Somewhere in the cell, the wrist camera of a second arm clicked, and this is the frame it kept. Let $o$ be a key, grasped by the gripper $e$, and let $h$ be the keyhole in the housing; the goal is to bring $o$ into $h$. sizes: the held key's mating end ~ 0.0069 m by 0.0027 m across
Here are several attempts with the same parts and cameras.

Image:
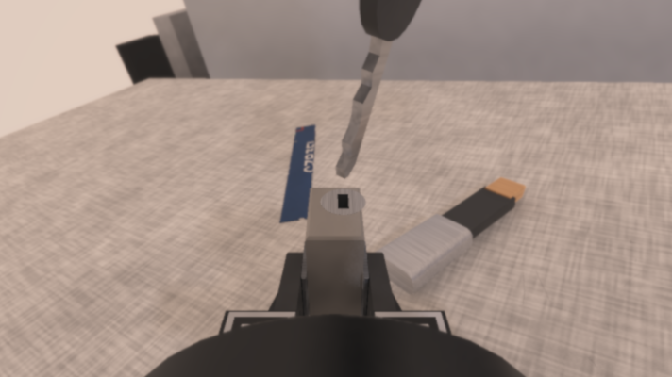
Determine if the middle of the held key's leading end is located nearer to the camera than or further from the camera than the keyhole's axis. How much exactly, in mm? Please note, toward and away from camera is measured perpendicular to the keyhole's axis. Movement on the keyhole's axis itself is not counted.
Nearer, 4.6 mm

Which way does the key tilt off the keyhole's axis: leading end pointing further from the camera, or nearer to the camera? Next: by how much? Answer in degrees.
Nearer, 4°

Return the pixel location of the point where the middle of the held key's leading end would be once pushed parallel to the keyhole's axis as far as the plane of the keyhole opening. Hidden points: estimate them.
(341, 210)

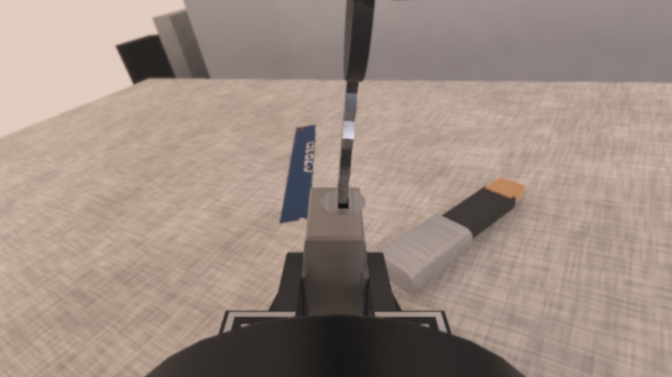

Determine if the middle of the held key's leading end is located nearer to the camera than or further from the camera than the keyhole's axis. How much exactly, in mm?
Nearer, 2.5 mm

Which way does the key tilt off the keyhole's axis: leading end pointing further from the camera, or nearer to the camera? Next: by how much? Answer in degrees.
Nearer, 1°

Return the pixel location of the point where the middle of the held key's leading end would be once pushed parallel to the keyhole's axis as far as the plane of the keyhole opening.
(341, 206)

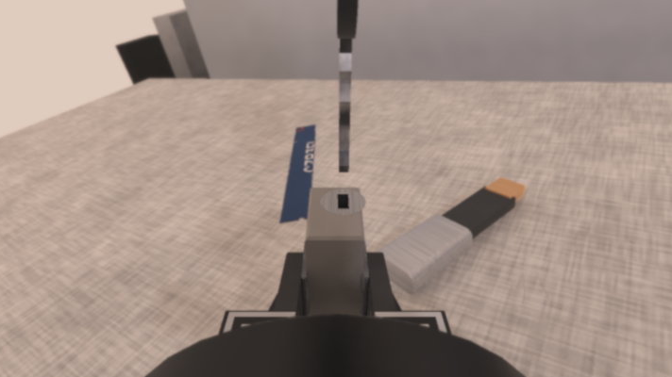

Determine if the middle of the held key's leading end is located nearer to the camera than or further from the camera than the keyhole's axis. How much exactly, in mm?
0.0 mm

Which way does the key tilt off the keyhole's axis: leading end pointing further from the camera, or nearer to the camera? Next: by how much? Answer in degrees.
0°

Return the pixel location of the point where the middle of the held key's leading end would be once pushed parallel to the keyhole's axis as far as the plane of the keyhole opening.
(343, 201)

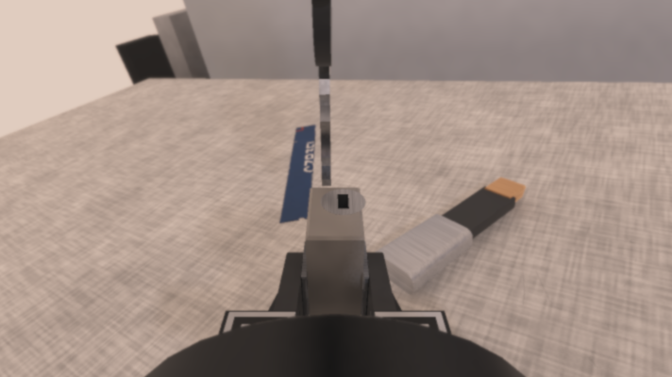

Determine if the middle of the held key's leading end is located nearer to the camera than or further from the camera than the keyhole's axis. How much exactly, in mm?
Further, 5.8 mm

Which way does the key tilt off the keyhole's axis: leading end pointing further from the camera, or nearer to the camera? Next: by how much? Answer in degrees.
Nearer, 4°

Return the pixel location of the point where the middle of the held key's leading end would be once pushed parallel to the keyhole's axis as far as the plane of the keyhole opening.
(326, 190)

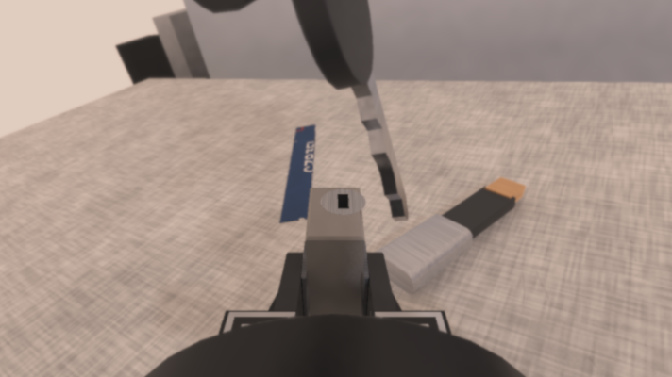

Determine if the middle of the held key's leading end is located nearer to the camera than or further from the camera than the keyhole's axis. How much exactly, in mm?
Nearer, 21.8 mm

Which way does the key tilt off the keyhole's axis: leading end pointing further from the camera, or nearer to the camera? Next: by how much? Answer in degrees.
Further, 9°

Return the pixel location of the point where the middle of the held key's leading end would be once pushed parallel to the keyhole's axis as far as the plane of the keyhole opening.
(396, 257)

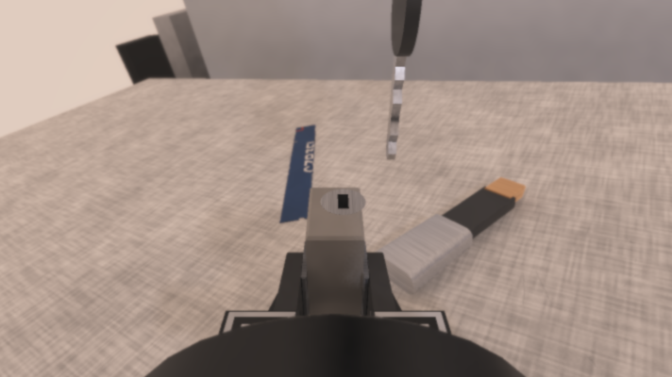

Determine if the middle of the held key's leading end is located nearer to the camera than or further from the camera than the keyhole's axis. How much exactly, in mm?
Further, 27.3 mm

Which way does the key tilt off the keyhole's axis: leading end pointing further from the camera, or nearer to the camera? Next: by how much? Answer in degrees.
0°

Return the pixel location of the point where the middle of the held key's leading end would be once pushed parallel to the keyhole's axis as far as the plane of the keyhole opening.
(390, 158)

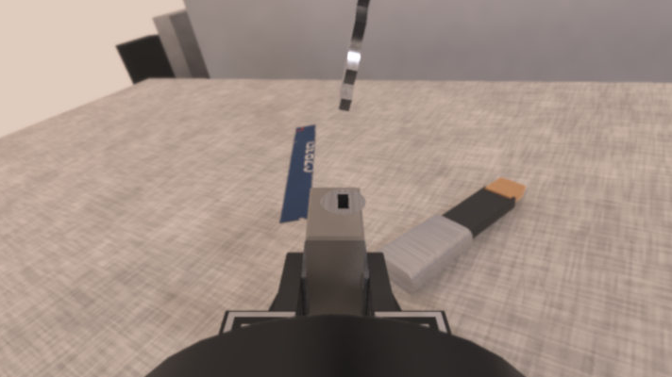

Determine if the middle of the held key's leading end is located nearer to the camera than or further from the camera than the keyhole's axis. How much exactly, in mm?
Further, 4.1 mm

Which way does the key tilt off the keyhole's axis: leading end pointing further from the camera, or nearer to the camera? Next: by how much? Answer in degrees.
Nearer, 14°

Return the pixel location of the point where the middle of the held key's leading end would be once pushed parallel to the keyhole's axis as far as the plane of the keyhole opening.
(342, 193)

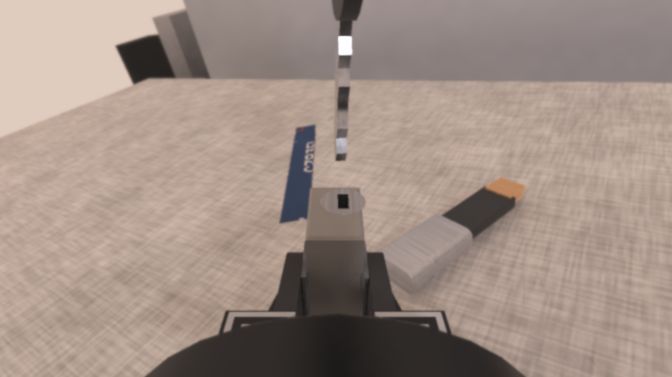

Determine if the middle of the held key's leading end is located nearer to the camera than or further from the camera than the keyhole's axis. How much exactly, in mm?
Further, 0.8 mm

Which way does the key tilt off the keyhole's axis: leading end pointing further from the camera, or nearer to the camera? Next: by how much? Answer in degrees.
Nearer, 2°

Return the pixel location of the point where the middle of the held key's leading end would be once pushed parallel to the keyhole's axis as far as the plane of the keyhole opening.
(339, 199)
